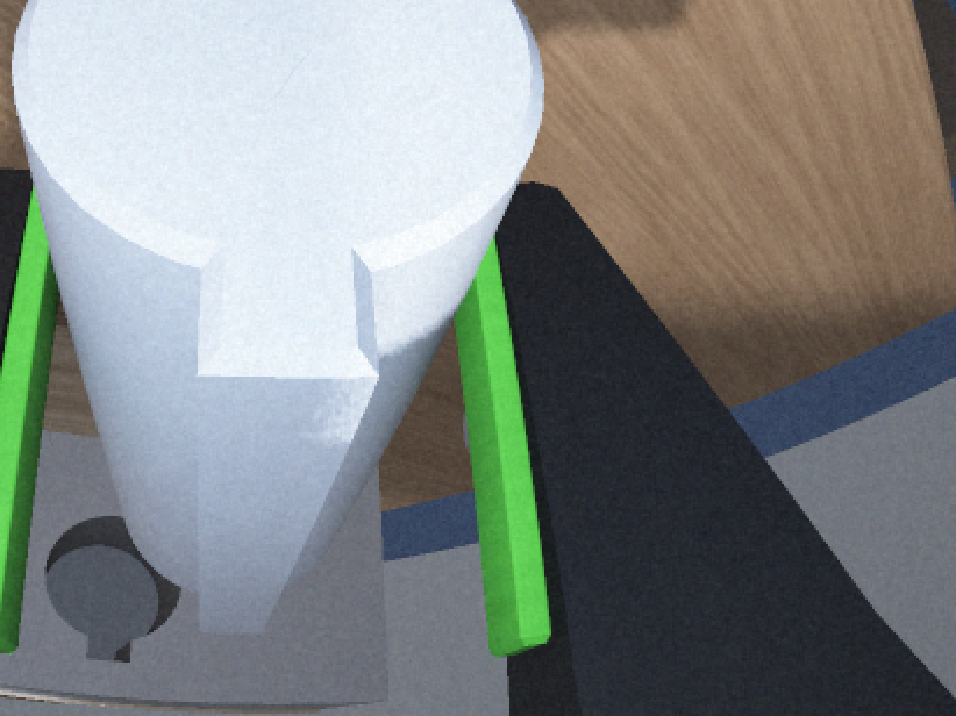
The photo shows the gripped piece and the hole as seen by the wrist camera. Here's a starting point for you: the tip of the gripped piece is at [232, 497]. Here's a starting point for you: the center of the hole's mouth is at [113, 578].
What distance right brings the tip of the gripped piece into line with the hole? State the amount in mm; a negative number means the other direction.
-6
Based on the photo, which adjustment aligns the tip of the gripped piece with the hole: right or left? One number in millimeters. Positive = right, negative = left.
-6
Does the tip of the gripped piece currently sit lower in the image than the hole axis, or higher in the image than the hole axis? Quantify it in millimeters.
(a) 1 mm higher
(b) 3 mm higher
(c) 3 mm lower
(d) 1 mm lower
c
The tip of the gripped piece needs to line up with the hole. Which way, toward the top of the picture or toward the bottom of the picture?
up
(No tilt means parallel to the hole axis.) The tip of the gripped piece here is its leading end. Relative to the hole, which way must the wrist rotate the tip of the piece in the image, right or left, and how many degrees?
Left, 10 degrees
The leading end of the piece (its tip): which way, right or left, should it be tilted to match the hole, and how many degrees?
Left, 10°
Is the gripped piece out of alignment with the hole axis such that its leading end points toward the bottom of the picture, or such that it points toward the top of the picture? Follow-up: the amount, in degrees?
1 degree down
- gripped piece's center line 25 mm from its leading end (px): [240, 431]
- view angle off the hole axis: 10 degrees
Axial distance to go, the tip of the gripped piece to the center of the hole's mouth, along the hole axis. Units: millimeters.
Can't tell exactly when looking along the axis: about 85 to 106 mm. A side view would settle it.
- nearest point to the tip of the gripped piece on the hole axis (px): [184, 468]
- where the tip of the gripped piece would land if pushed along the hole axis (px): [141, 595]
